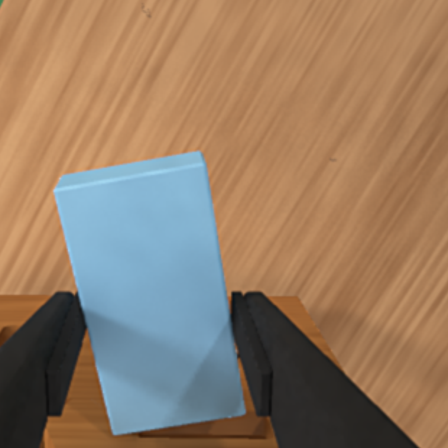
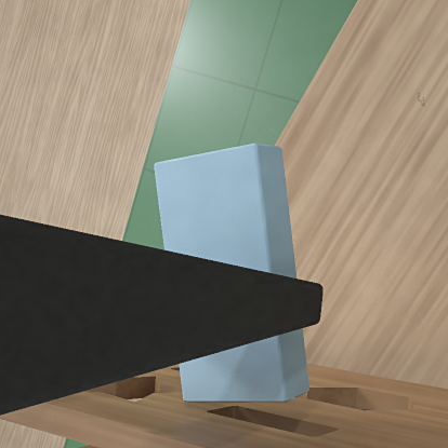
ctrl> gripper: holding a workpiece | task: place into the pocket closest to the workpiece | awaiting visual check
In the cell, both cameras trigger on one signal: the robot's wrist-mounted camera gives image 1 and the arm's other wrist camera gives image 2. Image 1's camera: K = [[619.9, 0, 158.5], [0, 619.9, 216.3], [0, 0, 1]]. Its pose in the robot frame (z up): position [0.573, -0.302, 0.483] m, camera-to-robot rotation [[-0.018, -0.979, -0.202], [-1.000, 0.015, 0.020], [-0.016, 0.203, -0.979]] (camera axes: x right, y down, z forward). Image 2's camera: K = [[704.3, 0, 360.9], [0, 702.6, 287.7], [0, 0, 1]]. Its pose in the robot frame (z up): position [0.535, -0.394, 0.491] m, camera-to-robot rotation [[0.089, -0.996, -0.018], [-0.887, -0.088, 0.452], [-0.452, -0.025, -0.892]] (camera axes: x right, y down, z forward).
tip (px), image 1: [178, 411]
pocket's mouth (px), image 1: [203, 424]
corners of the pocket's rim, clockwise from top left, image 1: [138, 410], [266, 411], [274, 439], [135, 437]
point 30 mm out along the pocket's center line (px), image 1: [205, 292]
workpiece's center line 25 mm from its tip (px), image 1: [157, 306]
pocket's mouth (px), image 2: [271, 420]
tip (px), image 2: [246, 397]
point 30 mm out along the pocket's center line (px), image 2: [285, 285]
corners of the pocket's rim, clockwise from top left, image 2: [204, 411], [235, 405], [341, 429], [314, 437]
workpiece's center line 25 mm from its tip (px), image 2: [232, 285]
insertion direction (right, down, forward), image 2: [-0.11, 0.99, 0.03]
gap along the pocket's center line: 4 mm
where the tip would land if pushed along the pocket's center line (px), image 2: [244, 417]
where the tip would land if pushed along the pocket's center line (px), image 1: [178, 430]
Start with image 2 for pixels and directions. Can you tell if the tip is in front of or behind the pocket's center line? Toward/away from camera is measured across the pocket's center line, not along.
behind
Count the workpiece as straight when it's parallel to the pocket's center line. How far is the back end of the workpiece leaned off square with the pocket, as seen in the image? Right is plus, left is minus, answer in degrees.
-12°
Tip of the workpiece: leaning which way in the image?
Right
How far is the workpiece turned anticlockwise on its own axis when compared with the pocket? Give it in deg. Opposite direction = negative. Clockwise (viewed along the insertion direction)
1
